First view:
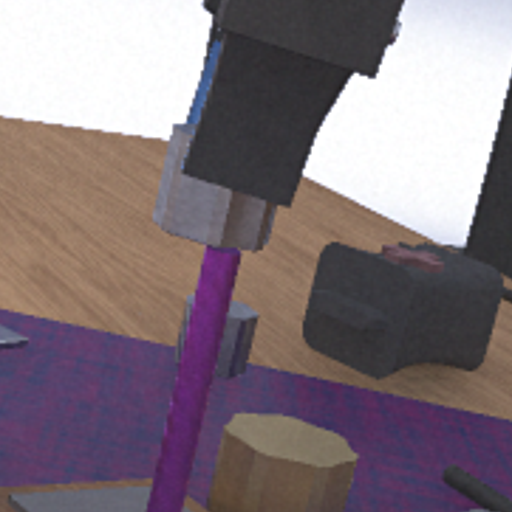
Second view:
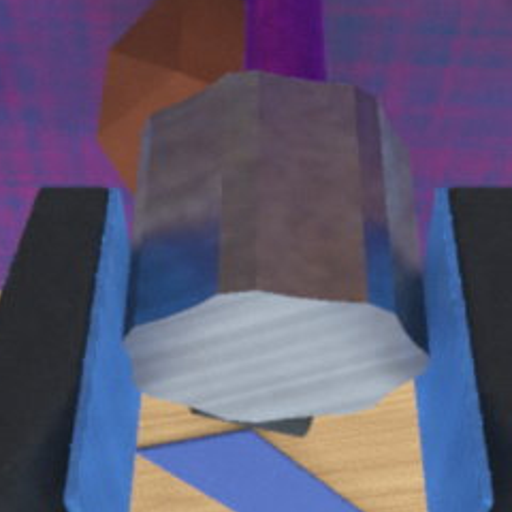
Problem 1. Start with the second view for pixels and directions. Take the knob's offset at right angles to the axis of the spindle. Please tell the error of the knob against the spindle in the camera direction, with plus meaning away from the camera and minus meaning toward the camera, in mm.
+3 mm
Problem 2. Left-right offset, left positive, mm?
1 mm
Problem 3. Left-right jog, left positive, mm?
-1 mm
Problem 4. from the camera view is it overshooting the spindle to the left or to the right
to the left
